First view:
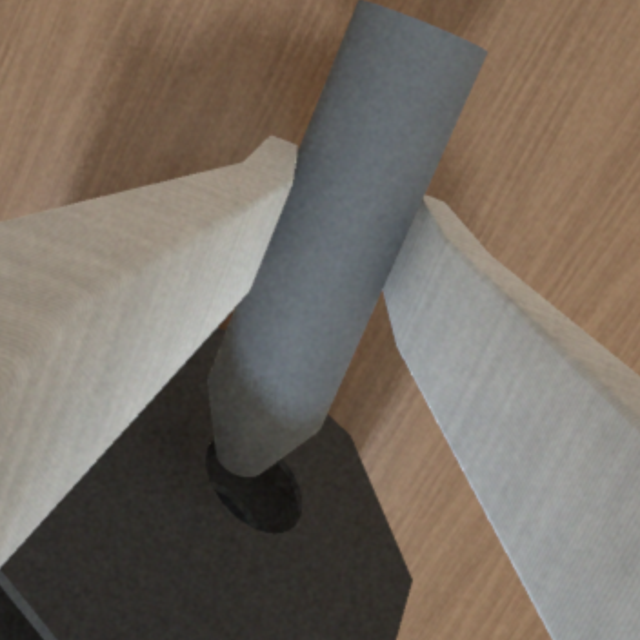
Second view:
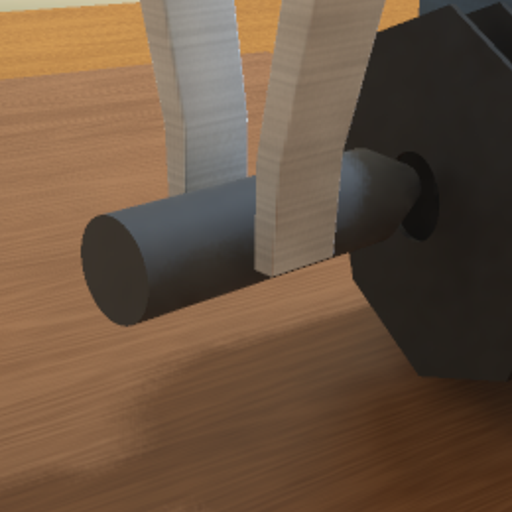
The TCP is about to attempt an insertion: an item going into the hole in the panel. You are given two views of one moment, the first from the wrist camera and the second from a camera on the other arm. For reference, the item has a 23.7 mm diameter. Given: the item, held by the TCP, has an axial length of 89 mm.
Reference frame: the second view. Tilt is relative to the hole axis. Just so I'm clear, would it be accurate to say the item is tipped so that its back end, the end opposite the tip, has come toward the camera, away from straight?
Yes

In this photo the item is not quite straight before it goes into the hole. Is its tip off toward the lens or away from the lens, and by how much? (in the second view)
Away from the lens, 12.1°

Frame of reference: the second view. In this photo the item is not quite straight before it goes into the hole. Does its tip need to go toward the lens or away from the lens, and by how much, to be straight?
Toward the lens, 12.1°

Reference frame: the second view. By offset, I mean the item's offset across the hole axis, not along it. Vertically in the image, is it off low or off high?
High

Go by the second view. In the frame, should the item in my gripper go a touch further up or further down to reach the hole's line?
down

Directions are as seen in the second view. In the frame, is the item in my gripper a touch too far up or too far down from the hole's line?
up

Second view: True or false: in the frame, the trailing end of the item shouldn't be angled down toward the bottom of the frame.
True

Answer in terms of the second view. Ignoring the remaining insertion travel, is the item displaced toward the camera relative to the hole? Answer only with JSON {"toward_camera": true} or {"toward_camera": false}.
{"toward_camera": true}
